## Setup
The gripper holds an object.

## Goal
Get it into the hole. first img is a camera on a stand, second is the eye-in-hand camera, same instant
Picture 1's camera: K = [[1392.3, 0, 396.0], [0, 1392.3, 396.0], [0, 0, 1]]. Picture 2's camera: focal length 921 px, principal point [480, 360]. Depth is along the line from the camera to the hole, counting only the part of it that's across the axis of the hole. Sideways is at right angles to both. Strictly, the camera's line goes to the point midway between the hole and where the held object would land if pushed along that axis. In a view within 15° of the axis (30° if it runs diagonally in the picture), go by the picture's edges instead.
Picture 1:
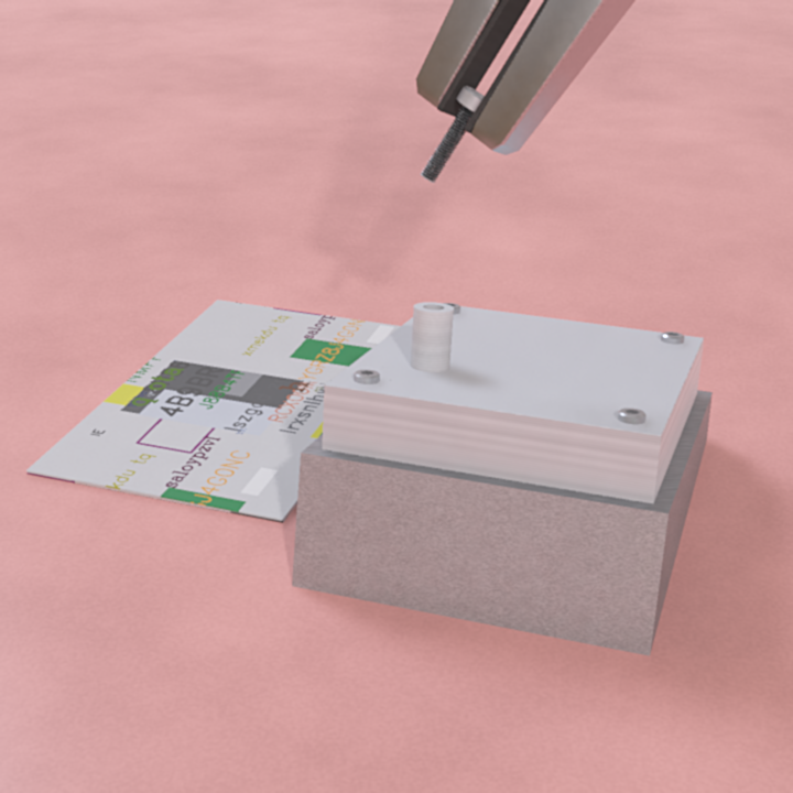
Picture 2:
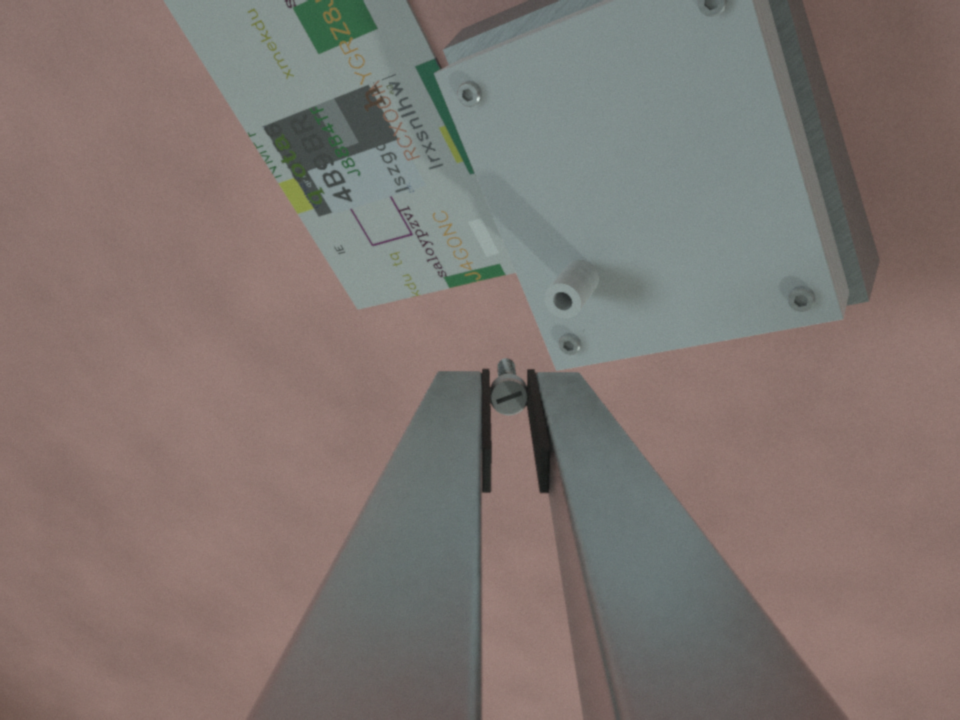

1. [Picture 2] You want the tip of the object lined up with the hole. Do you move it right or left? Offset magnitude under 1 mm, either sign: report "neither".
neither
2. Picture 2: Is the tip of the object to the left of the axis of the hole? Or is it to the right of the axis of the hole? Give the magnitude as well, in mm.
Left, 0.8 mm
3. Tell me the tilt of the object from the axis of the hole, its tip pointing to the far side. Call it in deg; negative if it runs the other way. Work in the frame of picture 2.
26
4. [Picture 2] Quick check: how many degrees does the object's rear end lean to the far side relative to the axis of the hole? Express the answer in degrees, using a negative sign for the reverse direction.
-26
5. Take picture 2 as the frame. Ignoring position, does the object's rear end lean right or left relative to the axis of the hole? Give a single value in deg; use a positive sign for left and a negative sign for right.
-11
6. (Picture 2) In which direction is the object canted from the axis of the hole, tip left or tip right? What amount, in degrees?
Left, 11°
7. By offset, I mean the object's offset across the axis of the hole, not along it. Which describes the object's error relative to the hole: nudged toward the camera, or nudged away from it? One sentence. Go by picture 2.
It's nudged away from the camera.
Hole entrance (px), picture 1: [433, 307]
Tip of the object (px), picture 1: [427, 178]
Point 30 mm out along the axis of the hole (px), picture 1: [444, 132]
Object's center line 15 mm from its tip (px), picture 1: [475, 101]
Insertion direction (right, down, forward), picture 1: [-0.05, 0.95, 0.31]
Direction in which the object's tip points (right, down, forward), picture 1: [-0.52, 0.80, 0.32]
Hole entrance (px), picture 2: [562, 301]
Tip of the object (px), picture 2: [506, 366]
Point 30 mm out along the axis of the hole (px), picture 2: [498, 385]
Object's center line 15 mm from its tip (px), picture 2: [508, 394]
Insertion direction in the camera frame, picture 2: [0.40, -0.48, 0.78]
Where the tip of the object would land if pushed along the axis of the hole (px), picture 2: [552, 307]
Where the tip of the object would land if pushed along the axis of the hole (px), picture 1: [419, 306]
